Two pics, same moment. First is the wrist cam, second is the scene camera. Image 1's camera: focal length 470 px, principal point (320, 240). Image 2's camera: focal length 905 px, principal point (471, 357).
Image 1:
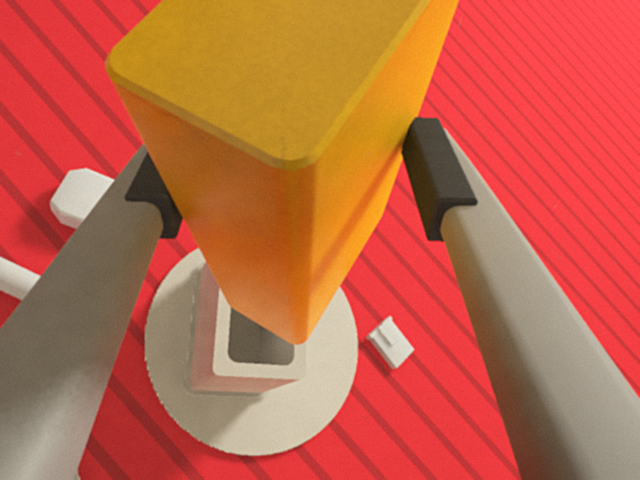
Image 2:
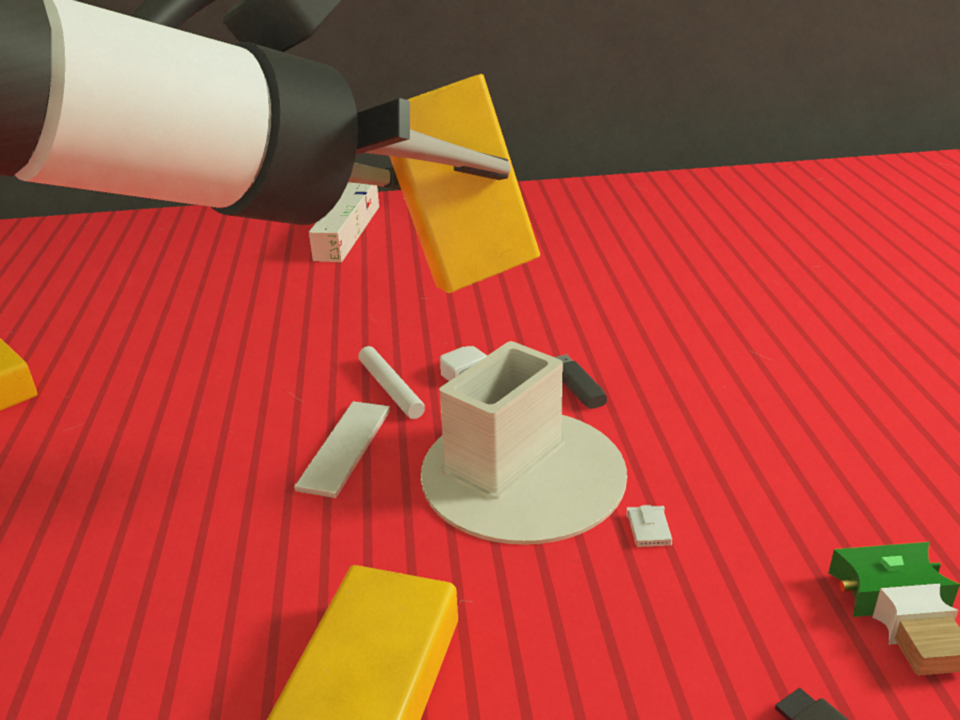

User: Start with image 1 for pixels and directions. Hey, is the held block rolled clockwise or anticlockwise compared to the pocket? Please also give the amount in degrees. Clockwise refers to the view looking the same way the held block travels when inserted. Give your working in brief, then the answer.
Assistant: Across its tip, its midline runs from (272, 232) to (344, 273)
Matched to the pocket, that would run from (266, 252) to (350, 253)
So it's rolled about 31° clockwise
Answer: Clockwise, 31°

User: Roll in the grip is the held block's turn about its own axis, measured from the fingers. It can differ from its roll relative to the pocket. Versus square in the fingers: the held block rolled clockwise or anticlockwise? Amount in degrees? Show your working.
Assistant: Across its tip, its midline runs from (272, 232) to (344, 273)
Square in the fingers, that would run from (266, 252) to (350, 253)
So it's rolled about 31° clockwise
Answer: Clockwise, 31°

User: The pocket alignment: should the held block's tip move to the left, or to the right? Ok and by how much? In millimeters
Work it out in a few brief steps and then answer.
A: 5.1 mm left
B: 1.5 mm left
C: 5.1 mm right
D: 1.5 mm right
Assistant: Tip at (308, 252), pocket at (264, 299)
Gap along the axis ≈ 59.2 mm
Pushed straight in, it lands at (251, 305)
Its miss has a component of 12.4 px to the left
Scale that way ≈ 2.45 px/mm
Offset = 12.4 / 2.45 = 5.1 mm
Answer: C

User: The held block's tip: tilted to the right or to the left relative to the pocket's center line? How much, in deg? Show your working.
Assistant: Tip at (308, 252)
50 mm back along its center line: (311, 154)
If it were straight, that would be at (403, 164)
The difference has a component of 85.8 px to the left
At about 4.72 px/mm, that's 85.8 / 4.72 = 18.2 mm
Its back end leans asin(18.2 / 50) = 21° that way, so its tip points to the right
Answer: Right, 21°

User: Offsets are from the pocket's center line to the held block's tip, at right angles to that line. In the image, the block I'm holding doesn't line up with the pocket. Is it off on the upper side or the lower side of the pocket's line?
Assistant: lower

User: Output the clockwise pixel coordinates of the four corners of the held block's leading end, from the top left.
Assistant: (314, 172), (383, 208), (300, 346), (225, 301)

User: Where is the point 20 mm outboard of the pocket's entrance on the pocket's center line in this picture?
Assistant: (280, 285)

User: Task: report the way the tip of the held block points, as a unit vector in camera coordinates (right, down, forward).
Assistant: [-0.04, 0.40, 0.92]

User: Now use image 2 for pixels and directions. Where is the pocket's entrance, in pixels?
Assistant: (502, 375)

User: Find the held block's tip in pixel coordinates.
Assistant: (487, 271)

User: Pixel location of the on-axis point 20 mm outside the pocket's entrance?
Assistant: (501, 342)

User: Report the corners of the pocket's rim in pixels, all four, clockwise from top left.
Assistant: (451, 388), (511, 347), (551, 362), (491, 406)

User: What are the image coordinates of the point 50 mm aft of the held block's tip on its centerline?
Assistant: (454, 172)

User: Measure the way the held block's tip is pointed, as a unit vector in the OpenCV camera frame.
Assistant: [0.32, 0.90, 0.29]

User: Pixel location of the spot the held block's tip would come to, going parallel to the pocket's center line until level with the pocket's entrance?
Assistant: (490, 374)
